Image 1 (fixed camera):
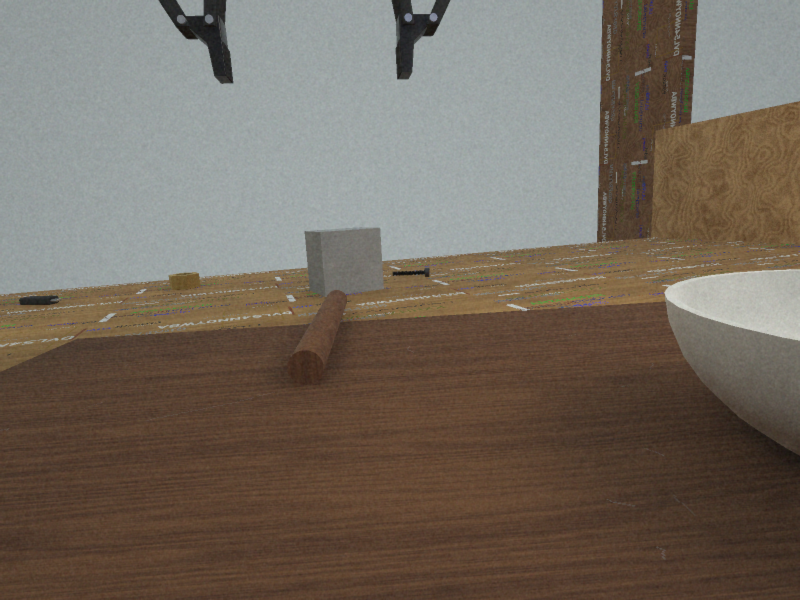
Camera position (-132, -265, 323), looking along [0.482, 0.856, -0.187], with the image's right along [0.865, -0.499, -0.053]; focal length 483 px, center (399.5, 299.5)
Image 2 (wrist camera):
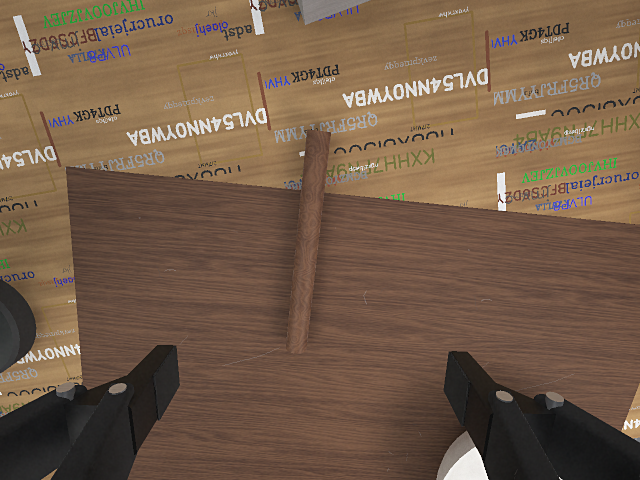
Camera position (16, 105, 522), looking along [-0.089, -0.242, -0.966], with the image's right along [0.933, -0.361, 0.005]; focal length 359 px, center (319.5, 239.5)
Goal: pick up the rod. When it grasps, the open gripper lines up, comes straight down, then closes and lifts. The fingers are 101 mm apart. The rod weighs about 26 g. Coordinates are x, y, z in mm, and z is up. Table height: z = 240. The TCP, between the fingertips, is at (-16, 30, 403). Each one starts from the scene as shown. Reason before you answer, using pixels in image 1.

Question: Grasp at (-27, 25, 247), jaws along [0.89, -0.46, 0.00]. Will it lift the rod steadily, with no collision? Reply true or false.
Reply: Open fingertips: (244, 336) and (401, 326)
Their height above the table: 7 mm
Way in: clear.
The fingers overlap it by 11 mm from their tips.
Width at the pads: 17 mm
Once gripped, the pads press on it head-on.
Weight: about 26 g
Center of mass: (325, 324), 10 mm horizontally from the middle of where it's gripped
The pads can hold that.
Answer: true

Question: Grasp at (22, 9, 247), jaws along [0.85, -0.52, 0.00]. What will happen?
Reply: Open fingertips: (325, 326) and (476, 319)
Their height above the table: 7 mm
Way in: a finger hits the rod at (325, 309).
Answer: A finger hits the rod on the way in.
